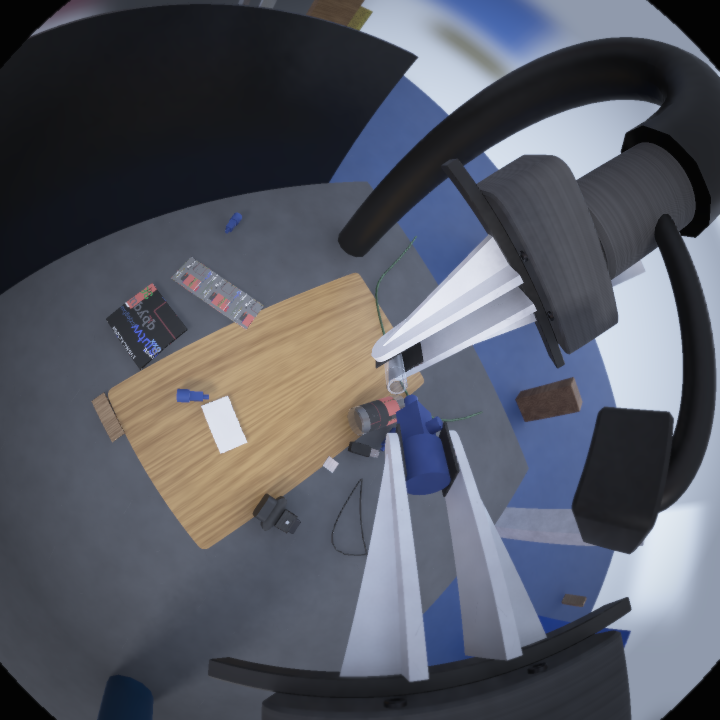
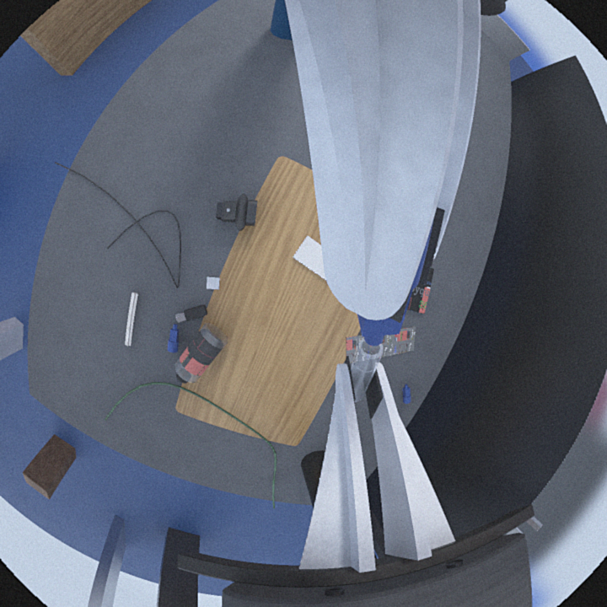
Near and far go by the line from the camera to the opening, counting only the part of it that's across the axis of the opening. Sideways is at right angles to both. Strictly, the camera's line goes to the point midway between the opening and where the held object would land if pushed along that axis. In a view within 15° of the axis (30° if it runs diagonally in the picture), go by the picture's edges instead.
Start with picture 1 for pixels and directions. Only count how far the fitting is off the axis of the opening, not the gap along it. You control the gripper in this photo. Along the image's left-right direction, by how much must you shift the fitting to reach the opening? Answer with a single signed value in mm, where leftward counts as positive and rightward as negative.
+5.2 mm

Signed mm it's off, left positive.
-5.2 mm

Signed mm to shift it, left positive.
5.2 mm

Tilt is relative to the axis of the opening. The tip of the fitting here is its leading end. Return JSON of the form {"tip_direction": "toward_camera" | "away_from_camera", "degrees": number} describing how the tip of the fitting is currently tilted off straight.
{"tip_direction": "toward_camera", "degrees": 4}

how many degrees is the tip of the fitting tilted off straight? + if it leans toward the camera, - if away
+4°

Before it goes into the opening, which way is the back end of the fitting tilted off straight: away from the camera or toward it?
The back end is tilted 4° away from the camera.
